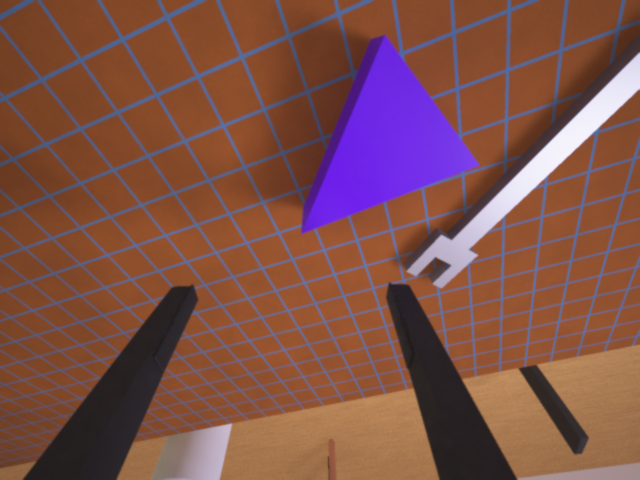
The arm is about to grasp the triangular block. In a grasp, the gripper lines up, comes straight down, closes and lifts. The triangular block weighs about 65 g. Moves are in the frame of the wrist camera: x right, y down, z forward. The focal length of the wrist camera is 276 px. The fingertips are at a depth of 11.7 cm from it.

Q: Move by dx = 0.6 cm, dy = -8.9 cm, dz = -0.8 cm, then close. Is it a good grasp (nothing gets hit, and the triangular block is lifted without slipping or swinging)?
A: No.
